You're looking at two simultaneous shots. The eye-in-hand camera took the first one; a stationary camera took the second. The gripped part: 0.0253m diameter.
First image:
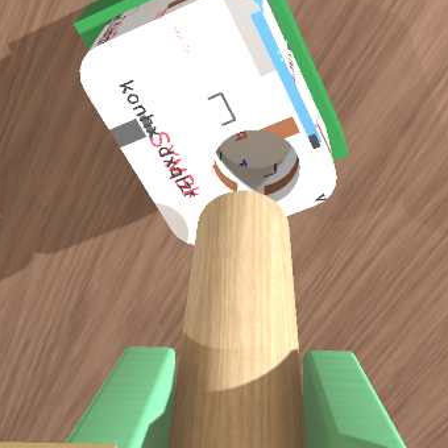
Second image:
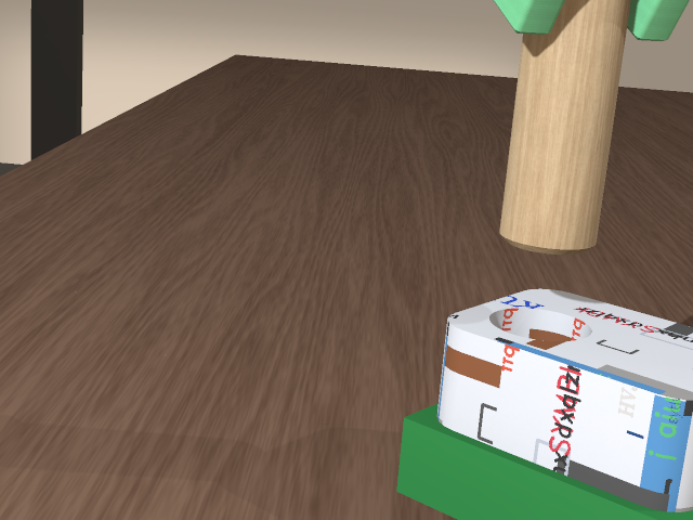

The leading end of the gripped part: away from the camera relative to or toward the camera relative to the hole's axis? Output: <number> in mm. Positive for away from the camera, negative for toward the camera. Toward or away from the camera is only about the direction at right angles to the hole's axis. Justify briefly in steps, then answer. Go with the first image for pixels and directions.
The first image: tip at [243, 225], hole at [255, 169]
The second image: tip at [546, 244], hole at [540, 324]
Let g be the gap along the axis, d the offset away from the first image's camera, and s the offset to the right in the first image
s ≈ -3.4 mm
In the first image it looks 15.6 mm out along the axis: 0.5 g + 0.86 d + 0.01 s = 15.6
In the second image it looks 21.2 mm out along the axis: 0.95 g + 0.24 d - 0.18 s = 21.2
Solving: g = 20.0 mm, d = 6.5 mm
Answer: 6.5
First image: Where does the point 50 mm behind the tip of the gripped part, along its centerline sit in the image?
[239, 363]
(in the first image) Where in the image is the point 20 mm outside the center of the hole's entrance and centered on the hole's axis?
[255, 206]
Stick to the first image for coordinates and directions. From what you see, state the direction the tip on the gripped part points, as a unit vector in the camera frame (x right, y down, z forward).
[0.01, -0.45, 0.89]
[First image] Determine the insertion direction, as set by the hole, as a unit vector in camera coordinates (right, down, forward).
[0.01, -0.45, 0.89]
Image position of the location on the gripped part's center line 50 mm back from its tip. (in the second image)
[571, 53]
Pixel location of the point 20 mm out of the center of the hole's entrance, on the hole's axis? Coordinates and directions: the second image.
[549, 250]
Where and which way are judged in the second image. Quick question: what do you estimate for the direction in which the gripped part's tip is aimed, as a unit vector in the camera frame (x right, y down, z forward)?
[-0.08, 0.96, 0.26]
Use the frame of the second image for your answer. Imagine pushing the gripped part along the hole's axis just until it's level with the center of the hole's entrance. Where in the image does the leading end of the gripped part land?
[537, 315]
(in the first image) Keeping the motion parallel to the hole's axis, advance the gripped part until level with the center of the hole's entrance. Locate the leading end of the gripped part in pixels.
[244, 187]
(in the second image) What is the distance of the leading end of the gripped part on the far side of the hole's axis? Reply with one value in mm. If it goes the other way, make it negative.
7.3
